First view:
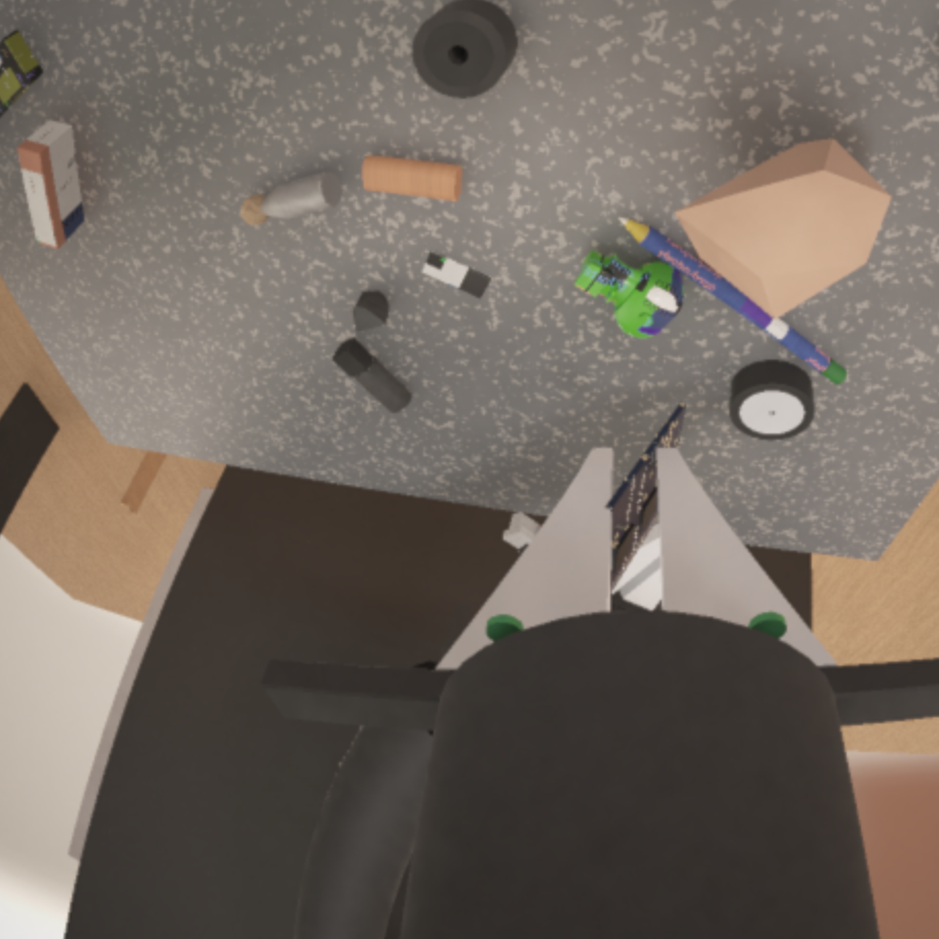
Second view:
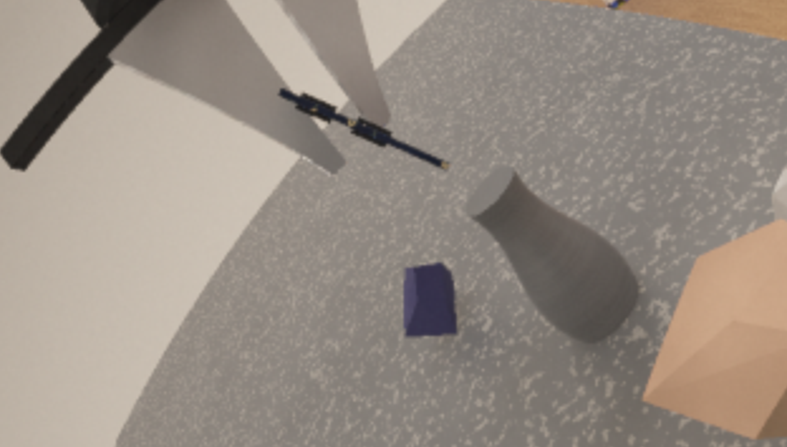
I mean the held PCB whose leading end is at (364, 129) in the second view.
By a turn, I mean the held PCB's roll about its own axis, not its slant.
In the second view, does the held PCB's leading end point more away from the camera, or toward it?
toward
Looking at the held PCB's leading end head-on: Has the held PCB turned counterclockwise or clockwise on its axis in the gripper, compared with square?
counterclockwise
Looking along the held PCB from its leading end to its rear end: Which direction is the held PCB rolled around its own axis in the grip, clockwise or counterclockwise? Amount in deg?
24 degrees counterclockwise
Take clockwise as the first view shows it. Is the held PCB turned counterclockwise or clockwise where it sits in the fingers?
clockwise
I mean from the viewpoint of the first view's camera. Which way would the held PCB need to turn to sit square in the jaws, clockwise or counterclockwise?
counterclockwise
